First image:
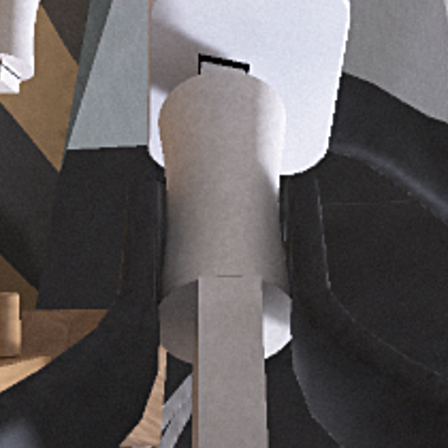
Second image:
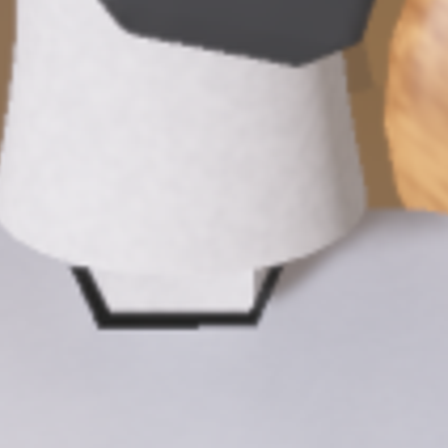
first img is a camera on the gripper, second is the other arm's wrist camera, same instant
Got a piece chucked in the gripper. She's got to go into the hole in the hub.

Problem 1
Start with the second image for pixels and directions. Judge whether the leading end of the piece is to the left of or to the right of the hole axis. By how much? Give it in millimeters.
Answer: 0.1 mm right
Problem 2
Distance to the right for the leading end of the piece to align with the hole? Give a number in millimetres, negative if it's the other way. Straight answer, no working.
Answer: -0.1
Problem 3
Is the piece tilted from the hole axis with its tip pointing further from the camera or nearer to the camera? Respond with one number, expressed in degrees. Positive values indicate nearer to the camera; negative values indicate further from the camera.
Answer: 0
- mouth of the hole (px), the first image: (222, 85)
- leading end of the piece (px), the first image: (221, 88)
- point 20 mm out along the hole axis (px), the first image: (225, 225)
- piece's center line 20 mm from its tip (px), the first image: (223, 229)
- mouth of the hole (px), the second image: (177, 296)
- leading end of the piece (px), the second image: (180, 284)
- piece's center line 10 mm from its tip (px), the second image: (179, 114)
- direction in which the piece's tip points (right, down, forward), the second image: [0.00, 0.90, 0.45]
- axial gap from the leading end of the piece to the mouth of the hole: 0.6 mm
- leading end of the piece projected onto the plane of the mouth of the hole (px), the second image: (180, 294)
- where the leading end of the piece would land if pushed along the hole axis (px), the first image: (221, 84)
